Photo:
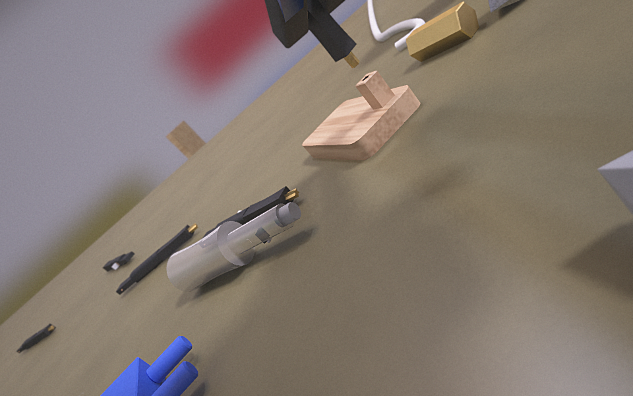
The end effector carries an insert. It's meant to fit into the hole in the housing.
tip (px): x=356, y=65
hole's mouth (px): x=365, y=78
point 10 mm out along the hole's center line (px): x=351, y=58
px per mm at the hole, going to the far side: 0.5
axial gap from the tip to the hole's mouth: 7.3 mm
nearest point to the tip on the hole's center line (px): x=355, y=63
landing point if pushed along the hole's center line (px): x=367, y=79

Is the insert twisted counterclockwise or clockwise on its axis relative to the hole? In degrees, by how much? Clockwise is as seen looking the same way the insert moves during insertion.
Hard to tell from this view: probably between 24° clockwise and 21° counterclockwise. I'd look again from closer, or from another side.

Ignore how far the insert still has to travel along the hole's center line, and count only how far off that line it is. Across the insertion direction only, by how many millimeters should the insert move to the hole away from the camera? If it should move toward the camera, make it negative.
+4.6 mm

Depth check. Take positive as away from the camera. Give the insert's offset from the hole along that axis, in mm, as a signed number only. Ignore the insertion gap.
-4.6

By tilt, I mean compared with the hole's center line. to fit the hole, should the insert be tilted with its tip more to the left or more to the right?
left

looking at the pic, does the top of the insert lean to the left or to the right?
left

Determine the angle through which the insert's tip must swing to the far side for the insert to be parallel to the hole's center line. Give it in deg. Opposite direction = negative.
-3
